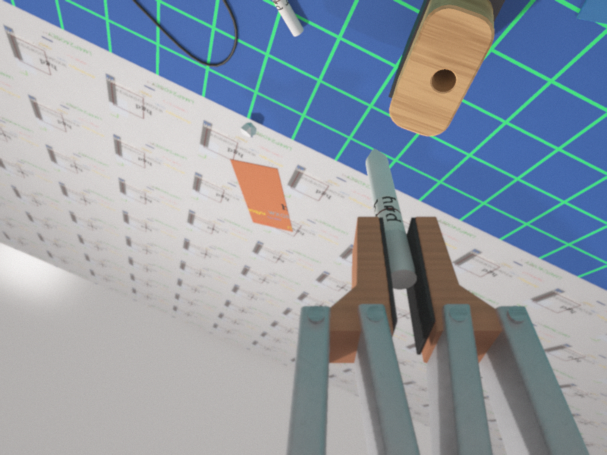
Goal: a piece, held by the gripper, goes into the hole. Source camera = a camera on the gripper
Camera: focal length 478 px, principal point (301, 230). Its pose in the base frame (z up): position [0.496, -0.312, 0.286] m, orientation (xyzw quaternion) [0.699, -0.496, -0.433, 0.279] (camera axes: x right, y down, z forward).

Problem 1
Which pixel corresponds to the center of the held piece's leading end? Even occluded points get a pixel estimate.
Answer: (374, 151)
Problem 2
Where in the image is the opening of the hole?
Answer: (443, 81)
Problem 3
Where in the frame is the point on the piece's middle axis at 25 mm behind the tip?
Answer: (382, 188)
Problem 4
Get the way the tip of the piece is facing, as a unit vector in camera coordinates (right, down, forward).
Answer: [0.00, -0.66, 0.75]
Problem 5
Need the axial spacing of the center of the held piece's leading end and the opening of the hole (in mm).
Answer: 72.0
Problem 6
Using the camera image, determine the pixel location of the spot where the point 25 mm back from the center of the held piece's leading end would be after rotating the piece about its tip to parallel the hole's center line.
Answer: (363, 187)
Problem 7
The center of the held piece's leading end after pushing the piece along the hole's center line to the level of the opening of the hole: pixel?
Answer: (397, 77)
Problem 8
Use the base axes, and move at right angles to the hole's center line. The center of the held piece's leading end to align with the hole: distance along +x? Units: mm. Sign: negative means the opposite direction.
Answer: 6.0
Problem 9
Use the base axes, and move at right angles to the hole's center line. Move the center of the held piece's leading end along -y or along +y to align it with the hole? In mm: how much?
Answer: 22.2 mm -y
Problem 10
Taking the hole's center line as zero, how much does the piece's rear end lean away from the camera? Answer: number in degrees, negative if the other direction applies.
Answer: -1.0
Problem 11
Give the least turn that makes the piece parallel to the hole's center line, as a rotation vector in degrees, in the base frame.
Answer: [-14, -4, 5]
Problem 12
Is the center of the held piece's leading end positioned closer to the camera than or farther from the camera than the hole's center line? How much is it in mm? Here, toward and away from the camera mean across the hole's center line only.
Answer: 1.9 mm farther
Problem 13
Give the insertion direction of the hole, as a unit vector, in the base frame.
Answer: [-0.31, 0.00, -0.95]
